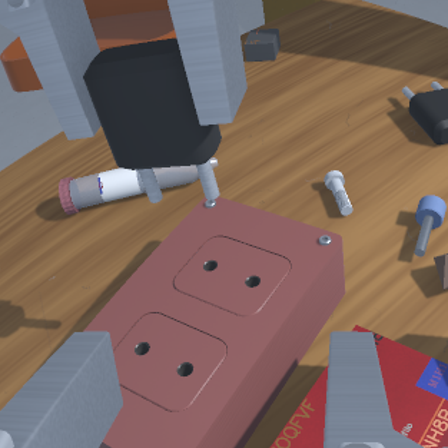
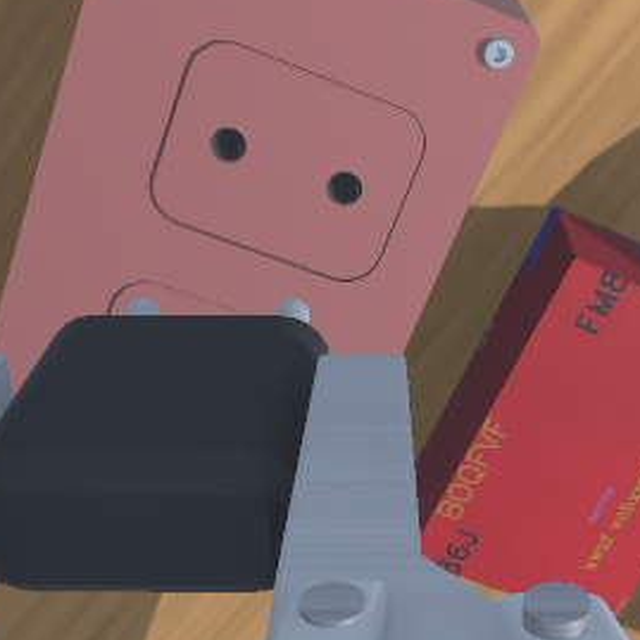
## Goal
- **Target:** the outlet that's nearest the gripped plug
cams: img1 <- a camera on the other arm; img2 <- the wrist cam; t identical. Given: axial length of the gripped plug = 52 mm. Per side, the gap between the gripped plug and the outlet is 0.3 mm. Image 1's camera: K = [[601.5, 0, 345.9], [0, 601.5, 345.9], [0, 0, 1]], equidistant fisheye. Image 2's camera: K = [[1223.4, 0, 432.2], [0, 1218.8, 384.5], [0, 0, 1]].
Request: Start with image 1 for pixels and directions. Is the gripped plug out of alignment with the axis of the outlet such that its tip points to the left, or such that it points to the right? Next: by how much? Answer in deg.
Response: 2.0 deg right
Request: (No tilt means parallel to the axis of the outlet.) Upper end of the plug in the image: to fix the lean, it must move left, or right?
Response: right
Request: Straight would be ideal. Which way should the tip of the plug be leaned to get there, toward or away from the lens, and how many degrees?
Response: Away from the lens, 2.0°
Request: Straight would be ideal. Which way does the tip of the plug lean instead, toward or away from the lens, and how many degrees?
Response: Toward the lens, 2.0°
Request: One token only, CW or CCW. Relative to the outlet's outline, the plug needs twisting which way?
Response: CW
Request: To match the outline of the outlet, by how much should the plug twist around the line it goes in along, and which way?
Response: Clockwise, 22.3°.
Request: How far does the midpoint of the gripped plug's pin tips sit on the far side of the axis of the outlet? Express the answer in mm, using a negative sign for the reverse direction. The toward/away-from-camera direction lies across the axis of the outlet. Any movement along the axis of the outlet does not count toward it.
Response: -3
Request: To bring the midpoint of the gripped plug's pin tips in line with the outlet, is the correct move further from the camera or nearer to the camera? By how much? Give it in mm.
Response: 3 mm further
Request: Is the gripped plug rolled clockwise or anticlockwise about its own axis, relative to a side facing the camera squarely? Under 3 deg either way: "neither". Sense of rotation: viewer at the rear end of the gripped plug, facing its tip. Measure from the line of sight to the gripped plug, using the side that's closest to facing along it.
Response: Clockwise
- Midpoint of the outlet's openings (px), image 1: (231, 273)
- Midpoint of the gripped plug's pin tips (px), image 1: (184, 198)
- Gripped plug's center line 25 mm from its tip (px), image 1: (162, 131)
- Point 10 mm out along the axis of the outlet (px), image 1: (226, 254)
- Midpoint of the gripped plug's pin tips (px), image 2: (218, 312)
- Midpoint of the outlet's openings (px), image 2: (286, 167)
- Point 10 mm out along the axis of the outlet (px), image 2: (282, 188)
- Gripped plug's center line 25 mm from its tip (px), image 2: (182, 403)
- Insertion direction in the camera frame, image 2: [-0.04, -0.47, 0.88]
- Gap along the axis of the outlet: 41 mm
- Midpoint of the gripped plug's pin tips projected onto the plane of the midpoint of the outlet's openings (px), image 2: (247, 203)
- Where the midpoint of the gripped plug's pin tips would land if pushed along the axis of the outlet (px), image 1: (210, 285)
